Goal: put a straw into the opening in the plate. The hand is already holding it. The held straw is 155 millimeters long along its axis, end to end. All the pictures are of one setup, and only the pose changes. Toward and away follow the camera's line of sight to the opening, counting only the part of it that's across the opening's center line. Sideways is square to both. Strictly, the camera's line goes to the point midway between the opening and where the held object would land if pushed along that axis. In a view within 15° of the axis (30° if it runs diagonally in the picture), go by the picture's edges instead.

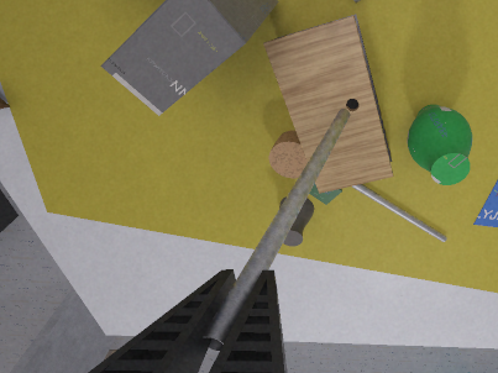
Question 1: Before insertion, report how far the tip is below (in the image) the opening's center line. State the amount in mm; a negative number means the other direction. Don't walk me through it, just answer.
0.0

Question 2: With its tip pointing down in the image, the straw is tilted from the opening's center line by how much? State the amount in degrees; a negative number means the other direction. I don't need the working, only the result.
-9

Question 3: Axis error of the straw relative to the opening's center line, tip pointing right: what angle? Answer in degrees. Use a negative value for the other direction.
10
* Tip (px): (344, 114)

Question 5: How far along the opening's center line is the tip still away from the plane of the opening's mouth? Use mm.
Unclear from nearly end-on: about 15 to 40 mm. A side view would settle it.

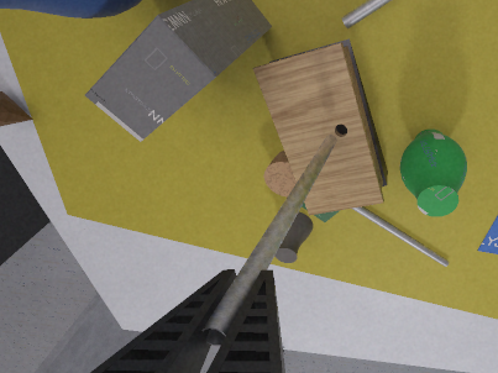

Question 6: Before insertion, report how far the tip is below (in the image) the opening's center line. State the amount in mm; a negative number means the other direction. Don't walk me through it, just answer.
3.6

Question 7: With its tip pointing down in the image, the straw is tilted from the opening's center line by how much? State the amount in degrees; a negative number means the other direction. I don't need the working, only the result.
-1

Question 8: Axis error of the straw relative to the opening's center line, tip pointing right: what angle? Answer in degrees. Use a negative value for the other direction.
0
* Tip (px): (331, 140)
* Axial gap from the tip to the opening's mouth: 9.7 mm

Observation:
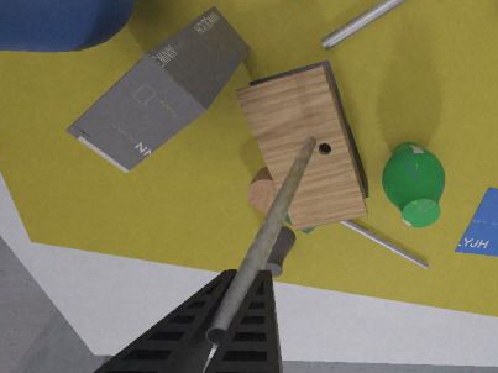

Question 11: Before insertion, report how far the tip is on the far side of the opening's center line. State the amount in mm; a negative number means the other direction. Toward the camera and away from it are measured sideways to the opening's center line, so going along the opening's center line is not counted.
-4.5

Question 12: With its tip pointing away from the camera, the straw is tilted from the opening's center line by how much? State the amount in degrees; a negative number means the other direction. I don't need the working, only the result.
0

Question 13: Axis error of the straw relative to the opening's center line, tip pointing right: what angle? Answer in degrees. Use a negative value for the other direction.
0
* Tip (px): (310, 141)
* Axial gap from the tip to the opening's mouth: 8.4 mm

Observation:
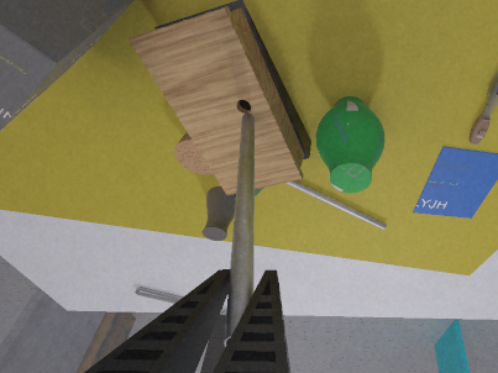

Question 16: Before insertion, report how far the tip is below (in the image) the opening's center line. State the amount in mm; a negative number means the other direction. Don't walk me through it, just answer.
6.7

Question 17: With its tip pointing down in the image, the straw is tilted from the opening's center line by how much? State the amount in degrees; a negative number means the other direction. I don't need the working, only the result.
1

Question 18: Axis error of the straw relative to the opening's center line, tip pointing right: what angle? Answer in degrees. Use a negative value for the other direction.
-15
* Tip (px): (248, 118)
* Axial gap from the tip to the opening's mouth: 3.2 mm

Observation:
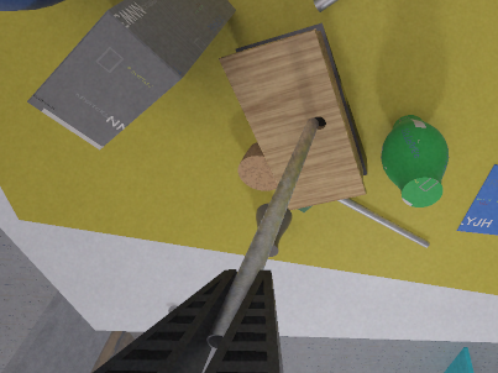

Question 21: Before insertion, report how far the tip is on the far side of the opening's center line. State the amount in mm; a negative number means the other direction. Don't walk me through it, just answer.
1.9

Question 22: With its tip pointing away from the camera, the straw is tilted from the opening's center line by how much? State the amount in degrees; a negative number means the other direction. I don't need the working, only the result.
-1

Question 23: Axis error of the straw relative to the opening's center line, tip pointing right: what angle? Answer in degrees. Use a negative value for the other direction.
0
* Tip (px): (313, 123)
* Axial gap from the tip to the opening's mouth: 0.4 mm

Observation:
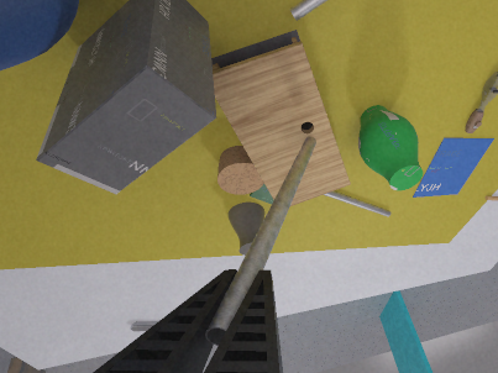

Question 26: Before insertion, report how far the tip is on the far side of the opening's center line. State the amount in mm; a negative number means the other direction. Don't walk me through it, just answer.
3.9

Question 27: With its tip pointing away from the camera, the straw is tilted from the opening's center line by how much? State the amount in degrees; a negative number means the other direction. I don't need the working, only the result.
14

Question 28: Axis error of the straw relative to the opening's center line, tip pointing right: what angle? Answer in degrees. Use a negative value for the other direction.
14
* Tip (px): (310, 141)
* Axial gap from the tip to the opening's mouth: 11.9 mm

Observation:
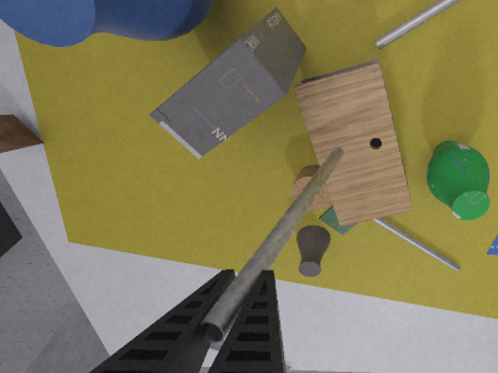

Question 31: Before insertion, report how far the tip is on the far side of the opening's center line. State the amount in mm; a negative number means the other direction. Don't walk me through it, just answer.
4.0

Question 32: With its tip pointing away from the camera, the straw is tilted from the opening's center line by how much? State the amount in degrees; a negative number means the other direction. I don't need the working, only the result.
-1

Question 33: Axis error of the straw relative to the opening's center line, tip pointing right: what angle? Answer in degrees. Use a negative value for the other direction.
7
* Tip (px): (338, 152)

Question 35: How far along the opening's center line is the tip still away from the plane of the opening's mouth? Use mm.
Unclear at this size: about 10 to 36 mm. A closer look would help.

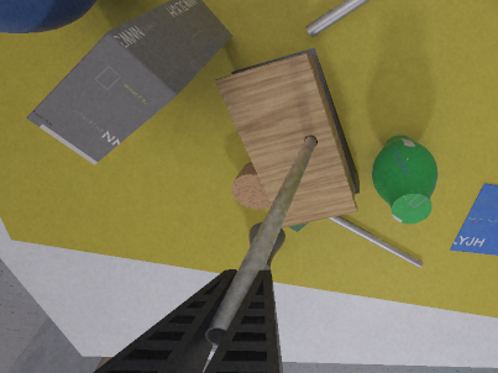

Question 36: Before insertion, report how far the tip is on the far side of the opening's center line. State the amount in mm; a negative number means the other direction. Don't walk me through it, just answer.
0.0

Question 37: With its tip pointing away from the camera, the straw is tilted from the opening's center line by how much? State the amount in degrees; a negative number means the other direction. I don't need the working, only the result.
0

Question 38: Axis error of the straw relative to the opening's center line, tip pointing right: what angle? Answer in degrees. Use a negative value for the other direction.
0
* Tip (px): (310, 141)
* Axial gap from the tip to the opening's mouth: 0.2 mm
